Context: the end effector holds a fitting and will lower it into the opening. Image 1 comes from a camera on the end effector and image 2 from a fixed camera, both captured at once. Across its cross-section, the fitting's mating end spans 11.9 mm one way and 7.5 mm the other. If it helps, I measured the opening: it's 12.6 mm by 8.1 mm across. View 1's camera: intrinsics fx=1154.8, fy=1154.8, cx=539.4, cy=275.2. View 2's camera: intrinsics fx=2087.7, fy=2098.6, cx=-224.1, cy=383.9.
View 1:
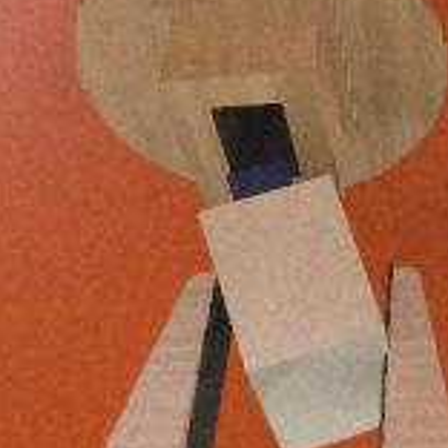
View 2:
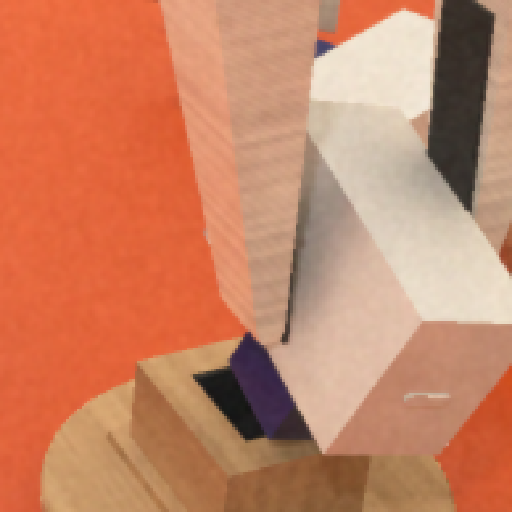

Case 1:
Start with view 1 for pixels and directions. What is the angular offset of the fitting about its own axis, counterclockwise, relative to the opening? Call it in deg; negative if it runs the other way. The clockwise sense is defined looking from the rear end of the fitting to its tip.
-2
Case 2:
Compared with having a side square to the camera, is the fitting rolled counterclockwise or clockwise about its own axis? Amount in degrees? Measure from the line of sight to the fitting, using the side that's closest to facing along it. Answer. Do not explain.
1° clockwise
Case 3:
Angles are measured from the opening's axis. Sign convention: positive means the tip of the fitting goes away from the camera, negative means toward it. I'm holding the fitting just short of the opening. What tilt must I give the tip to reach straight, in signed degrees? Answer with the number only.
10
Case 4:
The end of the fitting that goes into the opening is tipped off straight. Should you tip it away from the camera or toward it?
away
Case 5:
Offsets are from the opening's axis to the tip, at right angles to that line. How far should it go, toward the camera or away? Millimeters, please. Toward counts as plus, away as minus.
+4.8 mm
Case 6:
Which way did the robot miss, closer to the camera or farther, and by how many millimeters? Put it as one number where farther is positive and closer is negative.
+4.8 mm
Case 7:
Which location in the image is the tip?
(261, 188)
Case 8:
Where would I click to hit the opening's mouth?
(257, 143)
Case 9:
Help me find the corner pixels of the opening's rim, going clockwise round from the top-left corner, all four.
(213, 109), (279, 105), (298, 174), (236, 179)
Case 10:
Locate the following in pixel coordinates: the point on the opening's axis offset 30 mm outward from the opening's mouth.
(240, 337)
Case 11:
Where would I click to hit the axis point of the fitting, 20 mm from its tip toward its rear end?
(306, 324)
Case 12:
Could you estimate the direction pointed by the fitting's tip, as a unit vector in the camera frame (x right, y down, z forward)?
[-0.36, -0.86, 0.37]
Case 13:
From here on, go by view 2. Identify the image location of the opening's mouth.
(251, 399)
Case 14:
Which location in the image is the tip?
(274, 402)
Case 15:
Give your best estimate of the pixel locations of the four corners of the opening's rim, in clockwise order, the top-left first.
(195, 376), (256, 361), (310, 423), (247, 438)
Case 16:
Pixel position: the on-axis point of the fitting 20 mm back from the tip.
(361, 277)
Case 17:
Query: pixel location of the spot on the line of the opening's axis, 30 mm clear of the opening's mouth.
(280, 177)
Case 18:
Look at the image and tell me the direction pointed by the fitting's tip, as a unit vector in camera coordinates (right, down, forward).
[-0.31, 0.67, 0.68]
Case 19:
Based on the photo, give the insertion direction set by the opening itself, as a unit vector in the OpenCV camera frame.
[0.04, 0.80, 0.60]
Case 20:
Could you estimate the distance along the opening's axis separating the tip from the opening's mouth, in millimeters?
3.2
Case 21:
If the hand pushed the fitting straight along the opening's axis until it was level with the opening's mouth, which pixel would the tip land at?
(271, 424)
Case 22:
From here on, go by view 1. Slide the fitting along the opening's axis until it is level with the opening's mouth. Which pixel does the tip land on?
(263, 170)
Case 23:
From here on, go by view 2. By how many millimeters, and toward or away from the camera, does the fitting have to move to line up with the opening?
4.3 mm away from the camera.
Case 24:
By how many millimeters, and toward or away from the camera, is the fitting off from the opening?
4.3 mm toward the camera.
